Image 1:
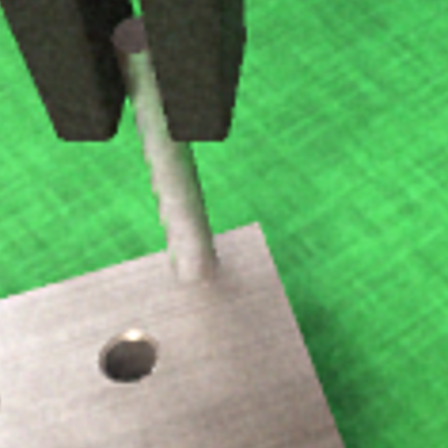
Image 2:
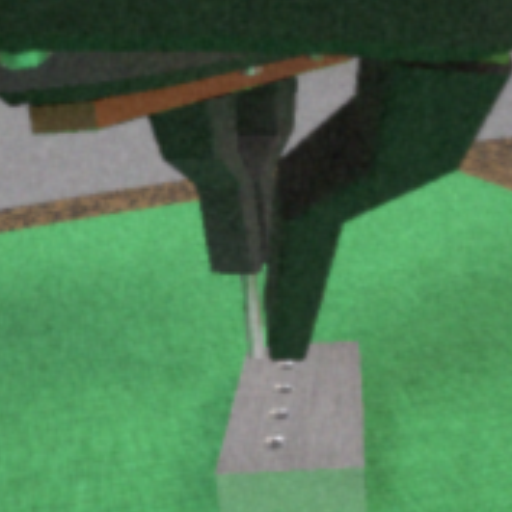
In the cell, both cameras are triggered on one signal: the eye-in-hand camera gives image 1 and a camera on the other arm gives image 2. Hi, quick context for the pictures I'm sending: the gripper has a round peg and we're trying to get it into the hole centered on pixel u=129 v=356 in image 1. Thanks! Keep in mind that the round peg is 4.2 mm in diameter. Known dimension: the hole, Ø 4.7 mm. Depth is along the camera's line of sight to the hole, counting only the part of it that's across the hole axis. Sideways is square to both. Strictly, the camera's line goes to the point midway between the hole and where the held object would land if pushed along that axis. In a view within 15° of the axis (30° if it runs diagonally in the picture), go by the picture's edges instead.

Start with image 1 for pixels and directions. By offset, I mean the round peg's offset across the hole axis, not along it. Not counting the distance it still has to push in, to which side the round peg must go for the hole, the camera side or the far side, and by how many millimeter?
To the camera side, 8 mm.
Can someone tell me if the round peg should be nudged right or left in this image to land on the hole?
It should be nudged left.
